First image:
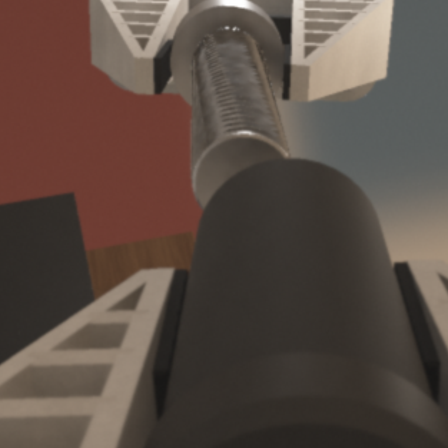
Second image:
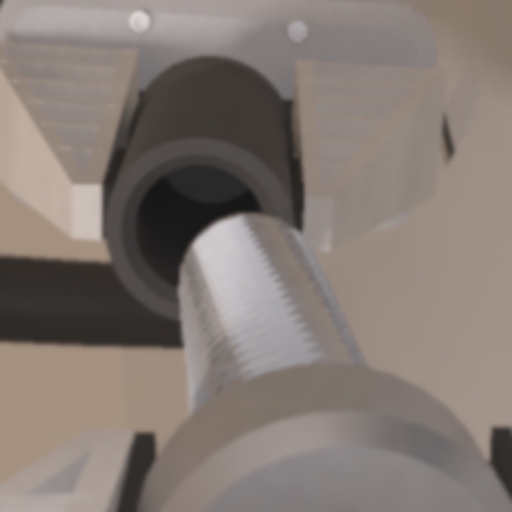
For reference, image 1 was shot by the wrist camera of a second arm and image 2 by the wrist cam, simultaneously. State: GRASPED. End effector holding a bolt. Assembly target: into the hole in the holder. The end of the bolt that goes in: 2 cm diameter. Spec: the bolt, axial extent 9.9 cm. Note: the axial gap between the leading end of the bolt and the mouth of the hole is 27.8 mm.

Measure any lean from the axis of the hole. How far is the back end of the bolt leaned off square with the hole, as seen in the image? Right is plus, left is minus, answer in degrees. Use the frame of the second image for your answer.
4°
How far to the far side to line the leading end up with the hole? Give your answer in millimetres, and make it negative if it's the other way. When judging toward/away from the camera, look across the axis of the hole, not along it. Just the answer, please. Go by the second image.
2
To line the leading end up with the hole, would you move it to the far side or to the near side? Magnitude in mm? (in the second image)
far side, 2 mm
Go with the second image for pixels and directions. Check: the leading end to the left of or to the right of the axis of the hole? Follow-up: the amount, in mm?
right, 8 mm
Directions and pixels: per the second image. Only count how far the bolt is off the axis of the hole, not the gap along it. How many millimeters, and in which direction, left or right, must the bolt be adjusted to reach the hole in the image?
8 mm, left
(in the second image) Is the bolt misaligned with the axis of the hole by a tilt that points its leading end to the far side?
yes
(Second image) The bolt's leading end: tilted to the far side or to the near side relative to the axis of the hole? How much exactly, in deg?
far side, 3°
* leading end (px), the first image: [243, 183]
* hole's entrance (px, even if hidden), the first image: [289, 247]
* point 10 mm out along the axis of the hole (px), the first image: [287, 224]
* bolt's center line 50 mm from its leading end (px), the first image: [233, 103]
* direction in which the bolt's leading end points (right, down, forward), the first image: [0.08, 0.47, -0.88]
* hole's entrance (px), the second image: [200, 233]
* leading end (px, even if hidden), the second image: [249, 280]
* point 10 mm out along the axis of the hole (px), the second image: [197, 251]
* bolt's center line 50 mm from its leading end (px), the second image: [281, 399]
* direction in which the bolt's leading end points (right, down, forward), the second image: [-0.12, -0.39, 0.91]
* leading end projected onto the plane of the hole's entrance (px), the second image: [250, 227]
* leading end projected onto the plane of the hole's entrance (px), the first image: [239, 241]
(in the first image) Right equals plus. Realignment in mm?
8 mm
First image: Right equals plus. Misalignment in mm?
-8 mm
